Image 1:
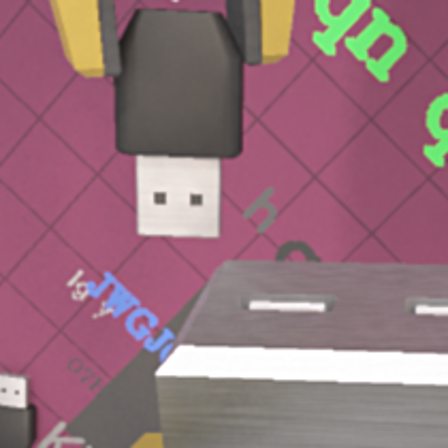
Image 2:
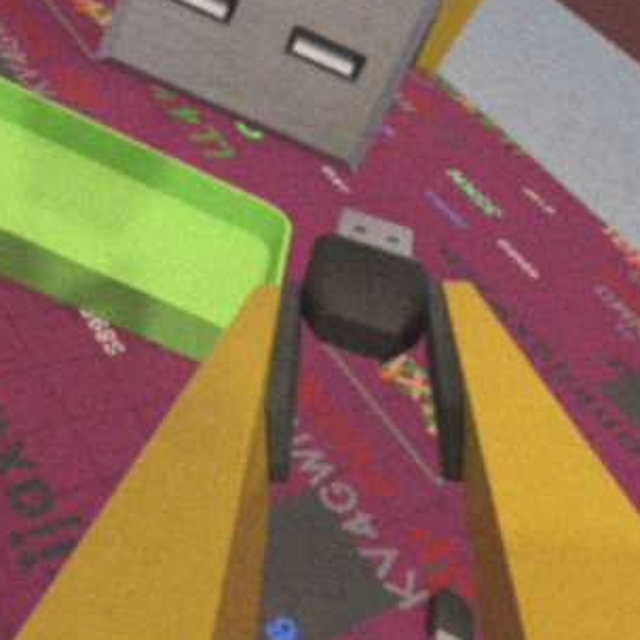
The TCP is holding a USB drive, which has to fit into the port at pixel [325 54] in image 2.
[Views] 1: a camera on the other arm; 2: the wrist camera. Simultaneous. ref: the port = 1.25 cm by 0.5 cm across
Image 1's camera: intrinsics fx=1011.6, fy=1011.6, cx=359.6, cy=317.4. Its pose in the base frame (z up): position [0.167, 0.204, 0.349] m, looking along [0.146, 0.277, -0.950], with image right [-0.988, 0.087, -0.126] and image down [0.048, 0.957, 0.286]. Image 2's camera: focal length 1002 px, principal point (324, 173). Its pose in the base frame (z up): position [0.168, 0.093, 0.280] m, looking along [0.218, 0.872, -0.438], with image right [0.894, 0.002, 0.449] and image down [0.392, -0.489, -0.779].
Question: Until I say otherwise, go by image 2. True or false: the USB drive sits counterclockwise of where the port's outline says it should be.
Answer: True.
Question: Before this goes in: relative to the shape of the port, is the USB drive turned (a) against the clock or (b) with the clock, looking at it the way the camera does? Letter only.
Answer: a
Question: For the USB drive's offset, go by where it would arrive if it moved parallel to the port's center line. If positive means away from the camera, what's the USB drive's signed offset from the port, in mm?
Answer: +28.9 mm
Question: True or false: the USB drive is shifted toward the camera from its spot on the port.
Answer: False
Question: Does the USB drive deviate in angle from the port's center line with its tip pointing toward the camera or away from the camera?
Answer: Toward
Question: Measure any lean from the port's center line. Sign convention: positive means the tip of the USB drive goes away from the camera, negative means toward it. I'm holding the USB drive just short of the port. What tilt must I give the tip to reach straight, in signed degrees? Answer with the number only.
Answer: 4.1
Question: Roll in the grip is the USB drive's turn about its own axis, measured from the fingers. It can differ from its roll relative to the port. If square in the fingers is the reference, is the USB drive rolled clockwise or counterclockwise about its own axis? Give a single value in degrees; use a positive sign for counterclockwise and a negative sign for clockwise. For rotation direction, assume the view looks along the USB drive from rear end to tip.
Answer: -18.9
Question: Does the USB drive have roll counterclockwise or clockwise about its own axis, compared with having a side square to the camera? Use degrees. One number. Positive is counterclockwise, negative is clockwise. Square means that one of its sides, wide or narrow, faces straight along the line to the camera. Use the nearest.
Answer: -10.5
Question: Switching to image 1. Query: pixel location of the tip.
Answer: (180, 233)
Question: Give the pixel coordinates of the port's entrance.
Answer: (285, 302)
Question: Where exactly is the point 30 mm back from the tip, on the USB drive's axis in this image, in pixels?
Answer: (179, 25)
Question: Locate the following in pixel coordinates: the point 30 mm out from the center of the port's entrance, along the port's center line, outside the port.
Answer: (276, 64)
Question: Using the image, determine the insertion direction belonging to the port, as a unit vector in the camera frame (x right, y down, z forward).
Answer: [0.01, 0.91, 0.41]
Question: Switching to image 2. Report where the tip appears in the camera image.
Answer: (374, 229)
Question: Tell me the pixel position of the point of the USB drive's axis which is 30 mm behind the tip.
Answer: (358, 330)
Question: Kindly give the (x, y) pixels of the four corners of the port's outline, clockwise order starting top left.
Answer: (294, 23), (368, 57), (354, 85), (281, 52)
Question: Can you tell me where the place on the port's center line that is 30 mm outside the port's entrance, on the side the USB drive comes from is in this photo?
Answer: (318, 109)
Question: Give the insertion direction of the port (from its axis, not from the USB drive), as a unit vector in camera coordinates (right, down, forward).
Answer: [0.03, -0.34, 0.94]
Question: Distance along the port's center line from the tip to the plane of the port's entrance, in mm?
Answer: 0.7 mm
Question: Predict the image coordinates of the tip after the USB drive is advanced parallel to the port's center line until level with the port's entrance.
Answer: (374, 228)
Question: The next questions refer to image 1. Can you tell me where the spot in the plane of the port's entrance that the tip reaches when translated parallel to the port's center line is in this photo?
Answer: (180, 237)
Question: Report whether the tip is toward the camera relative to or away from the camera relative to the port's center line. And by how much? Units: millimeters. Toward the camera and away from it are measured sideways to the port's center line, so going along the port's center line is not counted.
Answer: Away, 26.6 mm
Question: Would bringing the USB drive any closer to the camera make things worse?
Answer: No
